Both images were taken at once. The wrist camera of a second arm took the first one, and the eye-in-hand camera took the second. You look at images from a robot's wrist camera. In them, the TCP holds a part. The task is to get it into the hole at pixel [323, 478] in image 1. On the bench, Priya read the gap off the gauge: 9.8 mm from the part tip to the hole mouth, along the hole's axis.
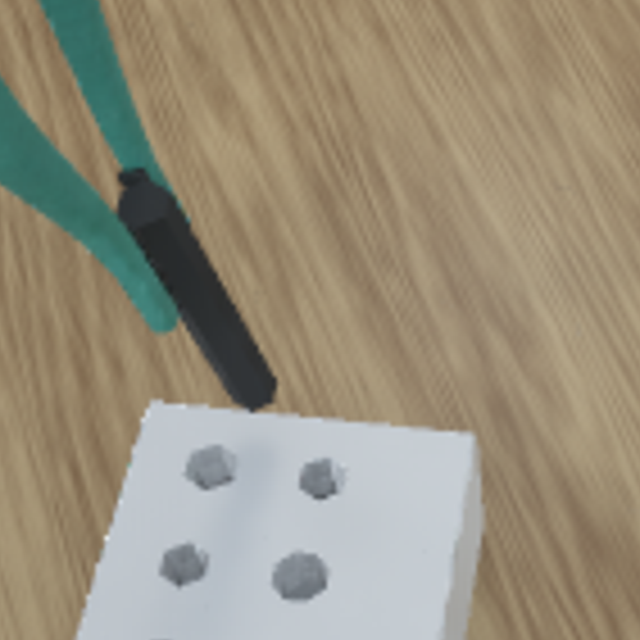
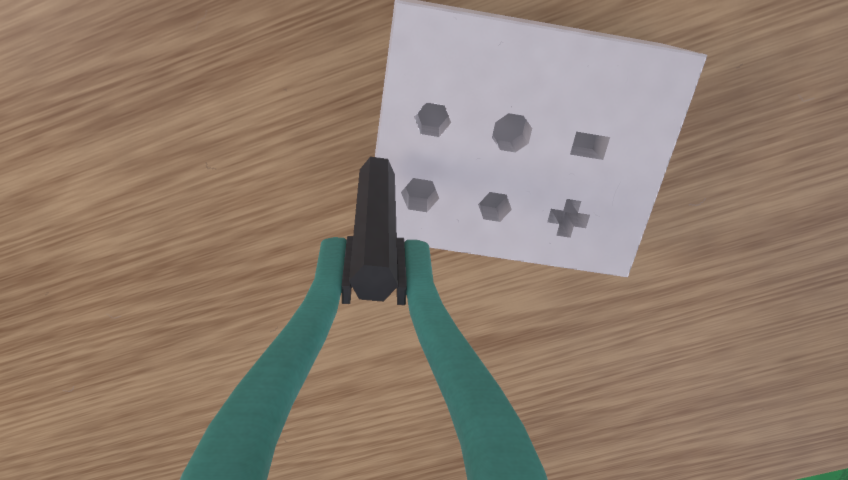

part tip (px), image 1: (255, 391)
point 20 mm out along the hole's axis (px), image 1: (307, 425)
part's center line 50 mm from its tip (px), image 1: (165, 242)
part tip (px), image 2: (377, 171)
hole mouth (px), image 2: (432, 120)
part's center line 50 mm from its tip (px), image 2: (374, 258)
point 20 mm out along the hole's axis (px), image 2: (433, 135)
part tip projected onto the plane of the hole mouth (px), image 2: (379, 162)
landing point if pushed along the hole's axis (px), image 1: (264, 418)

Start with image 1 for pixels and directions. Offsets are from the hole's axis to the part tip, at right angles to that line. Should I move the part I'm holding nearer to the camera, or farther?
I should move it nearer.

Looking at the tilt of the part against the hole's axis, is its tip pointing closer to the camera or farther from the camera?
farther

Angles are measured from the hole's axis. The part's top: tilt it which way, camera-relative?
Away from the camera.

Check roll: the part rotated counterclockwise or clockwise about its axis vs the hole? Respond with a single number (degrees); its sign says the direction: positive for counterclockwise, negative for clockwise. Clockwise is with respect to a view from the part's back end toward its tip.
0

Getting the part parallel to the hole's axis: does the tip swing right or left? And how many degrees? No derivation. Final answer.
left, 8 deg

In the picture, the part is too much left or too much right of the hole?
Too much left

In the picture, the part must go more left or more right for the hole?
More right

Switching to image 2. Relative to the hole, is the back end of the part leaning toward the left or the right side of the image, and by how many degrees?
Toward the right side, 4 degrees

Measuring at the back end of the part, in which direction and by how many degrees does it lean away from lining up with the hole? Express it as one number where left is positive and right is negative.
-4°

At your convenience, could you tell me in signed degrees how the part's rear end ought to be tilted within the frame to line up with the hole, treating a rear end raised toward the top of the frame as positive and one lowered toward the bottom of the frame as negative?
+7°

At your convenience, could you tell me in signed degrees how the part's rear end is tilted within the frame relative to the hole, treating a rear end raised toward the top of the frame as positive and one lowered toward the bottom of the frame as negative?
-7°
